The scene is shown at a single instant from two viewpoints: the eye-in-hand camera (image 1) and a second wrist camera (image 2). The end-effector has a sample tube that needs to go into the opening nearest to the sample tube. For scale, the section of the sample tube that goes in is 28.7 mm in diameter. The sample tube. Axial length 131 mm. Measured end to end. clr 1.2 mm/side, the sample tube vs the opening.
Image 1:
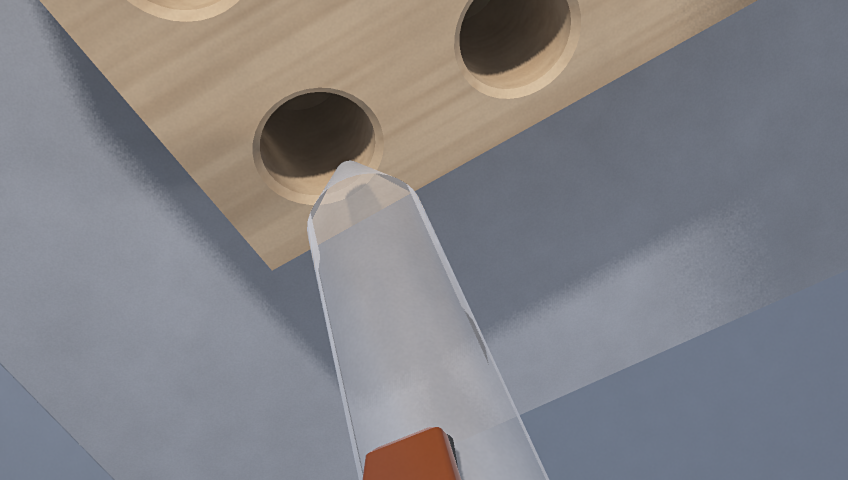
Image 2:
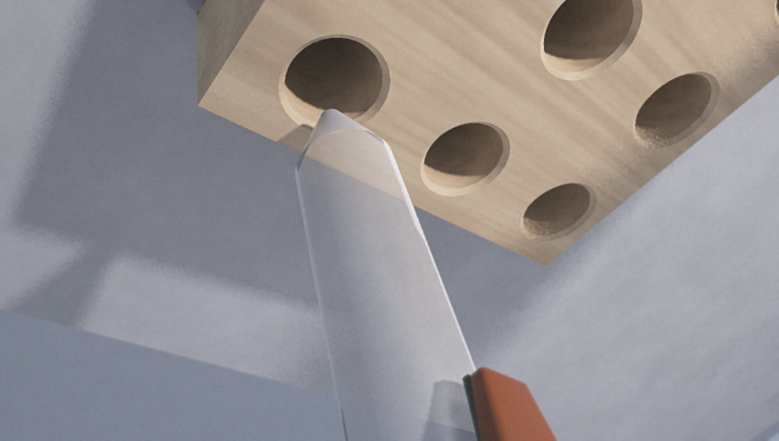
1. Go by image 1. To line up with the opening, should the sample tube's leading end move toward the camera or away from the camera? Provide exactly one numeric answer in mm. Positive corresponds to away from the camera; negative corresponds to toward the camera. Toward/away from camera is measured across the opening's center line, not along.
-7.4
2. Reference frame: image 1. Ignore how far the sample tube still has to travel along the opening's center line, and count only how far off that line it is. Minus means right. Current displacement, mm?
-5.7 mm
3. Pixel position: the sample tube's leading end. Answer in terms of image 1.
(349, 172)
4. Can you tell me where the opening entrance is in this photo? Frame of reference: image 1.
(319, 149)
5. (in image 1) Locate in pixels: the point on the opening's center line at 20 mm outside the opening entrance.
(330, 187)
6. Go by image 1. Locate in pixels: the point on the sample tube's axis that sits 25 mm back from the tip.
(366, 223)
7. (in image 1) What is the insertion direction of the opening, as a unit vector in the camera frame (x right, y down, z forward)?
[-0.25, -0.57, 0.78]
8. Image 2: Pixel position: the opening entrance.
(335, 87)
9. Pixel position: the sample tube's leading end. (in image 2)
(330, 118)
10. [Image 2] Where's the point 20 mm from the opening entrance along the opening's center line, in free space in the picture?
(347, 124)
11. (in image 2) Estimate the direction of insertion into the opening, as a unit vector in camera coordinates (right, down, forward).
[-0.23, -0.69, 0.68]
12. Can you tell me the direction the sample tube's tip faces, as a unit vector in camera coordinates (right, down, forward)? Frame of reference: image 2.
[-0.23, -0.69, 0.68]
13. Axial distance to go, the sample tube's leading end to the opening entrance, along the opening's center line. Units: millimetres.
3.4 mm
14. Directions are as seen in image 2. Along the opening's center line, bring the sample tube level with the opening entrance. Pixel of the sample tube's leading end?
(329, 112)
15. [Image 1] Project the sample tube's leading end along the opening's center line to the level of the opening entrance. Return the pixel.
(347, 166)
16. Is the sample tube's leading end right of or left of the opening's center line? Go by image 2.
left
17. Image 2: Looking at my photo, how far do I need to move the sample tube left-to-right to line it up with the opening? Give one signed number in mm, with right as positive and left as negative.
+4.2 mm
